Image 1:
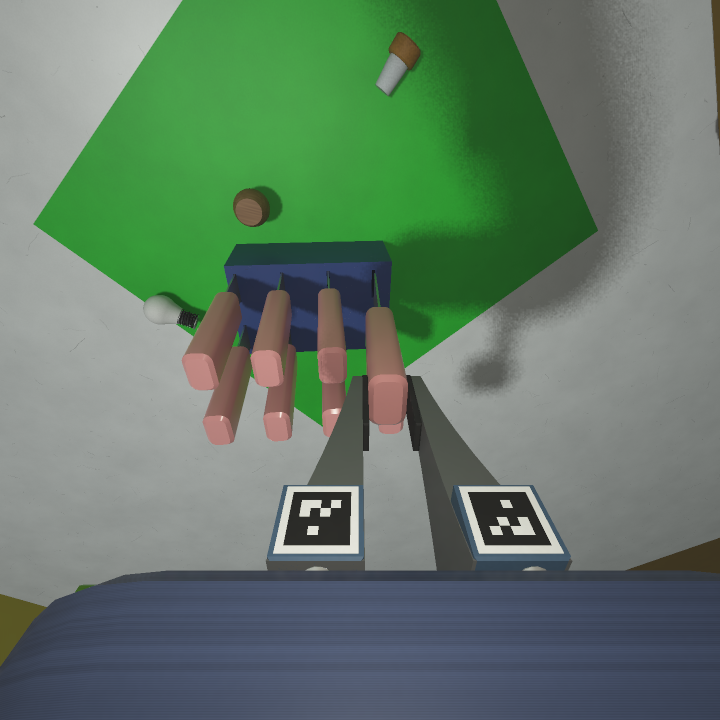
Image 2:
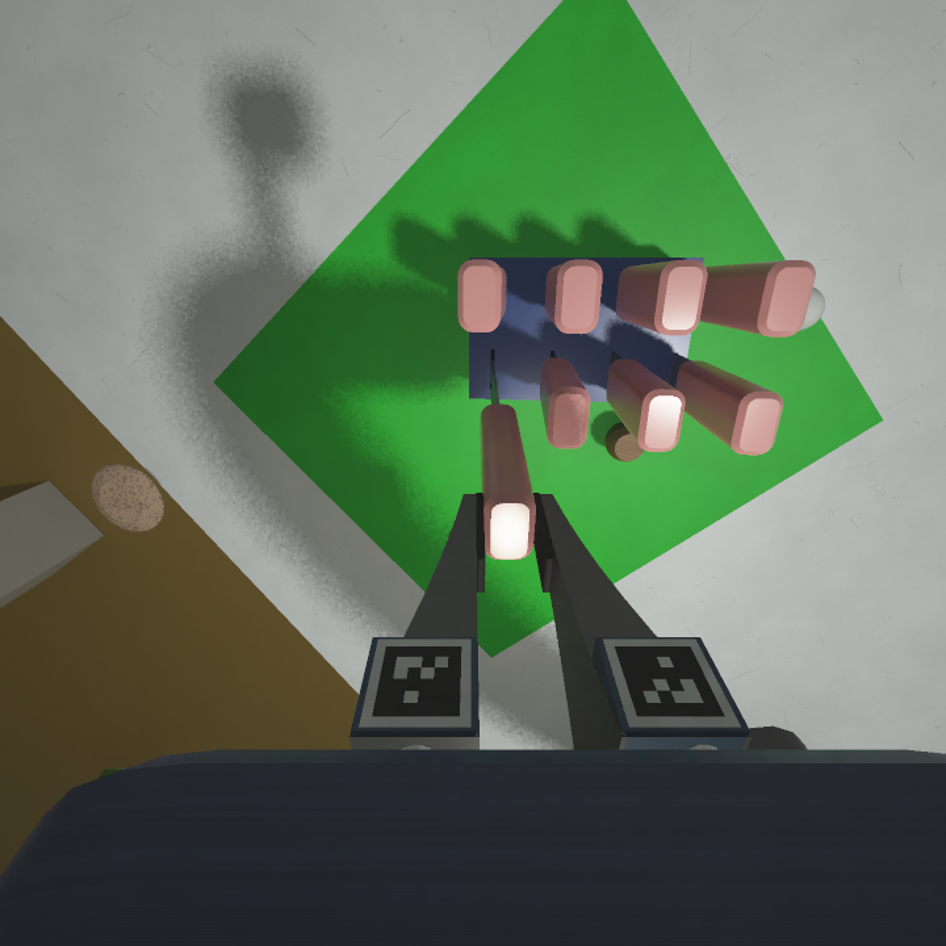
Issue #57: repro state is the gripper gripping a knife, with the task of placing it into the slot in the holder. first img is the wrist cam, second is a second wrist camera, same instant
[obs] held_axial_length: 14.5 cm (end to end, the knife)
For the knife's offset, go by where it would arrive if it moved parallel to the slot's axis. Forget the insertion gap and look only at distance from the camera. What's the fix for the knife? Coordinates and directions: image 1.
Move it away from the camera.
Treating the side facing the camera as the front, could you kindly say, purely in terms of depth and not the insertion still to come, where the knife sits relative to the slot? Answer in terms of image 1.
In front of it
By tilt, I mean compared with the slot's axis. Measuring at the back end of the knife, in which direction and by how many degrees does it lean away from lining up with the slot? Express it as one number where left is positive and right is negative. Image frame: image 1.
+3°
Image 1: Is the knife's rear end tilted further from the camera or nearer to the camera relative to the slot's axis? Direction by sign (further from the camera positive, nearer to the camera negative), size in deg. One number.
-8
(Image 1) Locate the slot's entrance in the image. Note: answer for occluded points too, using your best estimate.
(373, 283)
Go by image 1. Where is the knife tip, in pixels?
(374, 285)
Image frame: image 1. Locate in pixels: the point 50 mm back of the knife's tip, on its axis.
(377, 310)
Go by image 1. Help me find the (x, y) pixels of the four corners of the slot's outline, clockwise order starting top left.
(371, 269), (374, 269), (374, 297), (371, 297)
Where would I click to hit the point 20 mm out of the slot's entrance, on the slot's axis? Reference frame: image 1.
(376, 295)
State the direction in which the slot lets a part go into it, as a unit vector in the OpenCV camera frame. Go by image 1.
[-0.09, -0.58, 0.81]
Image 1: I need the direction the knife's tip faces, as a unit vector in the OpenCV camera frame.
[0.00, -0.48, 0.88]
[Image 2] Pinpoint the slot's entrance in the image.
(492, 369)
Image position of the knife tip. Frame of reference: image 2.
(491, 376)
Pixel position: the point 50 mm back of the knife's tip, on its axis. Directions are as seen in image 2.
(495, 409)
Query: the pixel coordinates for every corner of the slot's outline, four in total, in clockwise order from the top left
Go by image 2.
(491, 349), (494, 349), (494, 389), (490, 389)
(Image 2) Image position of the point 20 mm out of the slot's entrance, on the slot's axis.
(490, 376)
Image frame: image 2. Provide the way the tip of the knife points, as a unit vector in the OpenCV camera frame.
[0.00, -0.48, 0.88]
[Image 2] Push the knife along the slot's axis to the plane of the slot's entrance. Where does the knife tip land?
(492, 373)
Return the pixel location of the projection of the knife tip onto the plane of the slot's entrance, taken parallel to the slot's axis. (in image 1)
(373, 281)
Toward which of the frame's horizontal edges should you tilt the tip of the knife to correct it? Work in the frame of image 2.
Toward the bottom edge
